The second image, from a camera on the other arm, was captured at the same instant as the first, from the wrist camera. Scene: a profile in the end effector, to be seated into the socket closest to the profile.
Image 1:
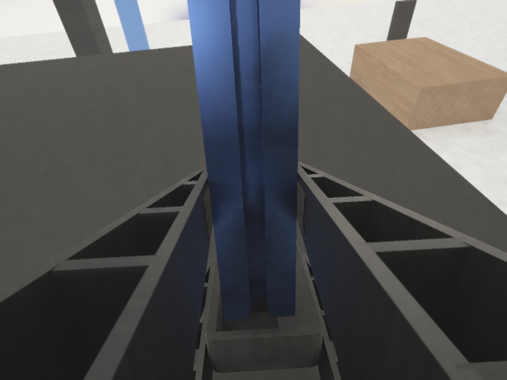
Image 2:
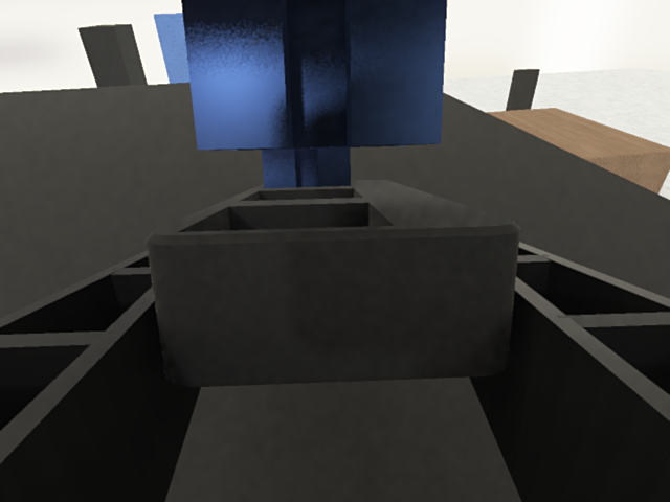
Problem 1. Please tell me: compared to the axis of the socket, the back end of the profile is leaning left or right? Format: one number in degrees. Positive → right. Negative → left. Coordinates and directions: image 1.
0
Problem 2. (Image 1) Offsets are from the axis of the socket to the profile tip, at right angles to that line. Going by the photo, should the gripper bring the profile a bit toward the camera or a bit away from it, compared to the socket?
A bit away from the camera, 4 mm.
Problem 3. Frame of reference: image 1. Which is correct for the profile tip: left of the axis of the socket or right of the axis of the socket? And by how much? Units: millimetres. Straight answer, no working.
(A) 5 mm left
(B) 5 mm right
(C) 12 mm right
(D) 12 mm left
B
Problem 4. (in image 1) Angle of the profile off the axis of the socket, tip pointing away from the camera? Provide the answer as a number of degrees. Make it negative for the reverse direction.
+1
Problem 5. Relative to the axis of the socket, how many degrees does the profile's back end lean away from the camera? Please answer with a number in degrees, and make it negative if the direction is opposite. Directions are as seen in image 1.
-1
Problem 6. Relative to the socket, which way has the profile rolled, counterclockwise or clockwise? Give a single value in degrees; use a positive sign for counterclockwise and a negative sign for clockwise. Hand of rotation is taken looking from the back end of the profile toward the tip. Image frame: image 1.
0
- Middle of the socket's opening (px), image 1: (248, 304)
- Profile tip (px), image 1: (258, 292)
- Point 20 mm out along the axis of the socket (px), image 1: (246, 272)
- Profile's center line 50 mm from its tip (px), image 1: (253, 195)
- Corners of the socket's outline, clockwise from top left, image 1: (219, 286), (275, 282), (282, 327), (215, 331)
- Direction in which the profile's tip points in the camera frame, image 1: [0.05, 0.91, 0.41]
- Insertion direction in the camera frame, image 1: [0.05, 0.92, 0.39]
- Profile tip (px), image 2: (320, 147)
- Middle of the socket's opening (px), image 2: (294, 214)
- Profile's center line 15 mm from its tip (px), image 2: (317, 44)
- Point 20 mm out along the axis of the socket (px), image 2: (288, 93)
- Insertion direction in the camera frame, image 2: [0.03, 0.97, 0.24]
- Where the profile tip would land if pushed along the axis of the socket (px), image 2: (322, 216)
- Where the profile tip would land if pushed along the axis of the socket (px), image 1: (258, 310)
